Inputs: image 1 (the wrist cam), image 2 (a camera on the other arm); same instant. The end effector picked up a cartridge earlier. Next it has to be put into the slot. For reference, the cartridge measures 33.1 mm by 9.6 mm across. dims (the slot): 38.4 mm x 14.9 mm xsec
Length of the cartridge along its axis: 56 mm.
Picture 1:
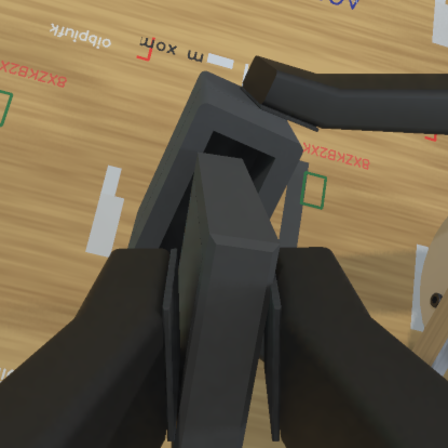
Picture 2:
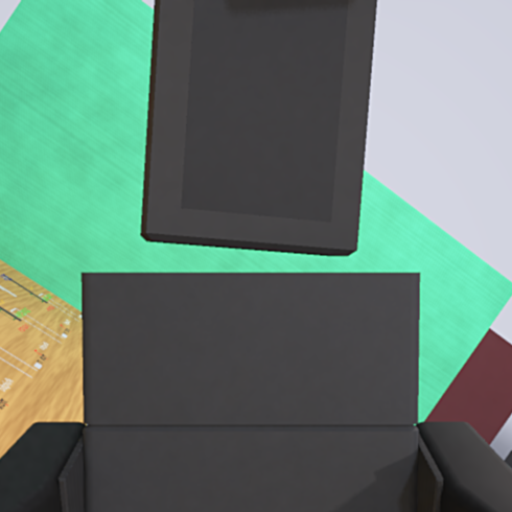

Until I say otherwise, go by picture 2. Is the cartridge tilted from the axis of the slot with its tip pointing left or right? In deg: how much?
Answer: left, 4°
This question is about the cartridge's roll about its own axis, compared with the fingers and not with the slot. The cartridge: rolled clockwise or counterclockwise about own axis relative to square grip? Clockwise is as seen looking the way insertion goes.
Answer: clockwise
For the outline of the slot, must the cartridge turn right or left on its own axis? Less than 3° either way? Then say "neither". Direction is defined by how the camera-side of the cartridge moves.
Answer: left
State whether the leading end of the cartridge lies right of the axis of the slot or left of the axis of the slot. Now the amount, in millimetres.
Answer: left, 0.4 mm
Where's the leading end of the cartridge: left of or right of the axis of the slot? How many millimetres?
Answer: left, 0.4 mm
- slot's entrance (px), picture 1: (207, 221)
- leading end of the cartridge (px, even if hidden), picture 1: (207, 229)
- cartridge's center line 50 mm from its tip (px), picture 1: (221, 337)
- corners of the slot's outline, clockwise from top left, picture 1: (213, 130), (275, 157), (202, 306), (142, 281)
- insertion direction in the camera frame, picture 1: [-0.01, -0.22, 0.98]
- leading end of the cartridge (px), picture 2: (248, 249)
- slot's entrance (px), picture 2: (250, 273)
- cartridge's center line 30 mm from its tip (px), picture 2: (261, 55)
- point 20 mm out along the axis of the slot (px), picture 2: (250, 145)
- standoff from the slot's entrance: 3.8 mm
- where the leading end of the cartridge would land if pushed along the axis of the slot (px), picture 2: (248, 273)
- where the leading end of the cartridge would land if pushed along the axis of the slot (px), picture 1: (206, 222)
